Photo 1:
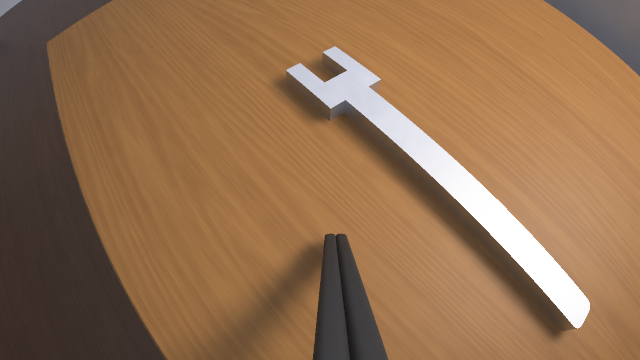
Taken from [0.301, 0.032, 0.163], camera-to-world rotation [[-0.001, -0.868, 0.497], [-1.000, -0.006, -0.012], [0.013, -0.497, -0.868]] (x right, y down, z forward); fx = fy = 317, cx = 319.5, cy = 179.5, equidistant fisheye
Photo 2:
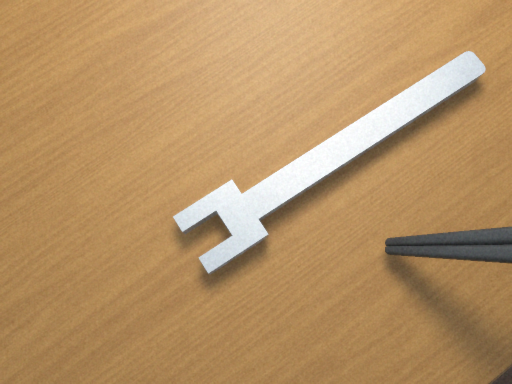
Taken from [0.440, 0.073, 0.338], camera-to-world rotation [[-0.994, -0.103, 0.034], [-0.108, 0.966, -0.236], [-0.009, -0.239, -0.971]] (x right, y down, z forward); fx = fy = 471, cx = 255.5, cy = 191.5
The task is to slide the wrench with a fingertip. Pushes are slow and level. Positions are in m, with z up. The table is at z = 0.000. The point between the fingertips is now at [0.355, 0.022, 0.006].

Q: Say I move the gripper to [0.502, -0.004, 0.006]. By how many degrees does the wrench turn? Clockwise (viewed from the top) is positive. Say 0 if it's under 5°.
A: 21

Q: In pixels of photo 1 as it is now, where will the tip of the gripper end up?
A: [363, 57]
